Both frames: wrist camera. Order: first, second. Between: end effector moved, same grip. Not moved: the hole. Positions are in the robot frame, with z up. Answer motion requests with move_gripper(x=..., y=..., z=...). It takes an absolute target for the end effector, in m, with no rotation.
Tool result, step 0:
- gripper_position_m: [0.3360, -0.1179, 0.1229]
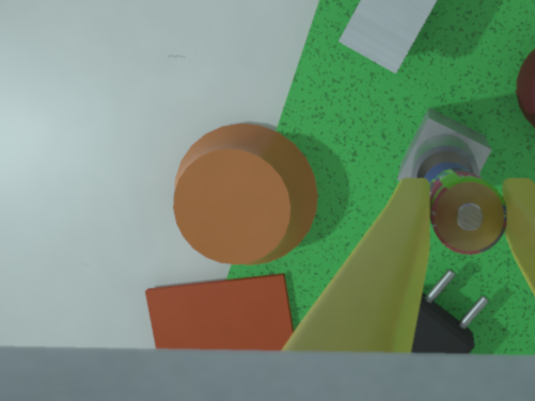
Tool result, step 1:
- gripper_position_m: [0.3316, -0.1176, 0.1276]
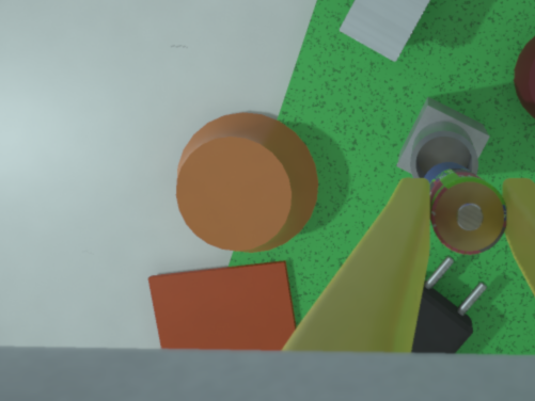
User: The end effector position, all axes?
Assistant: [0.3316, -0.1176, 0.1276]
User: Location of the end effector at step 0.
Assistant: [0.3360, -0.1179, 0.1229]
